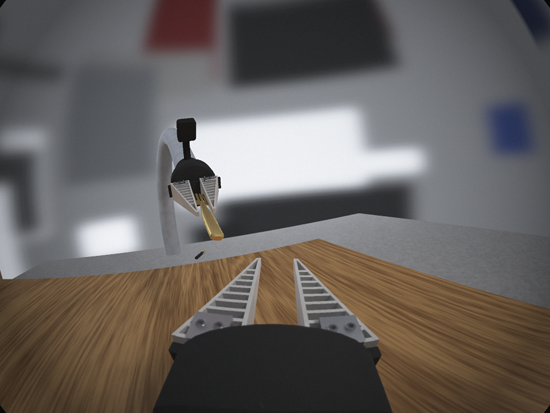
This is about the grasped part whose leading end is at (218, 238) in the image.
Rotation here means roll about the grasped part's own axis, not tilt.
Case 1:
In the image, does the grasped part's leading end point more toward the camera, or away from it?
Toward

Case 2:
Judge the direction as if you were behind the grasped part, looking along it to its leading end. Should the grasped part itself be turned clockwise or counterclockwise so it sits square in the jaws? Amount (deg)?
Clockwise, 16.6 deg
